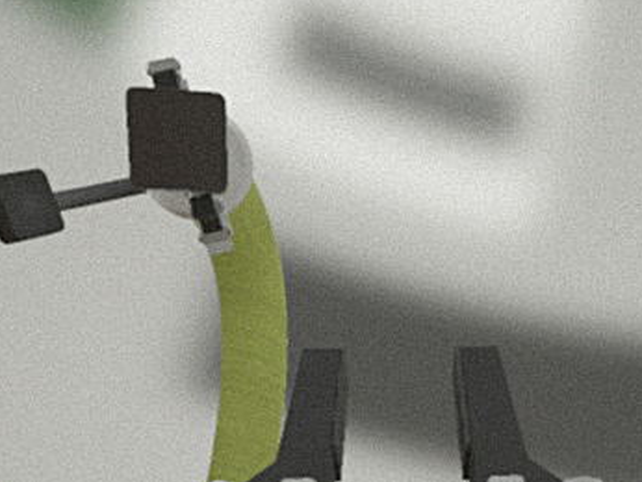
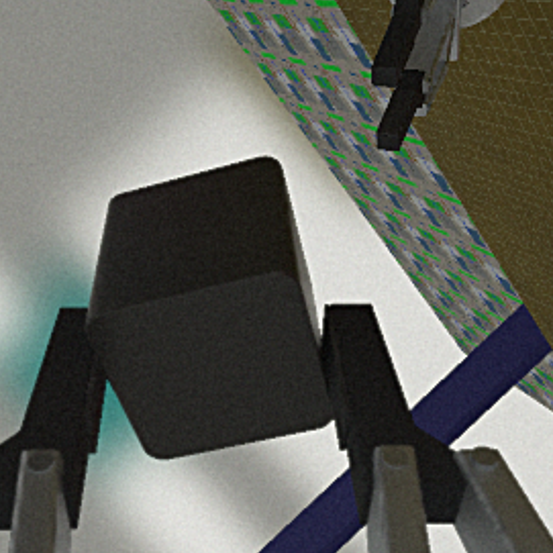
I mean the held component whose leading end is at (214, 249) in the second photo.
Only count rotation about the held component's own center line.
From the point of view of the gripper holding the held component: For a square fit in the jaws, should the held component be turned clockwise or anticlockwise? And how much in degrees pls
15.3 degrees clockwise
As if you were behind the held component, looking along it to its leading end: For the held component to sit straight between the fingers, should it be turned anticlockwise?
no
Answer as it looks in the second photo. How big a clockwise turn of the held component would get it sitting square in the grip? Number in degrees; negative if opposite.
15.3
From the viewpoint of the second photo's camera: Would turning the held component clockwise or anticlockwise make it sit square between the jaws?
clockwise
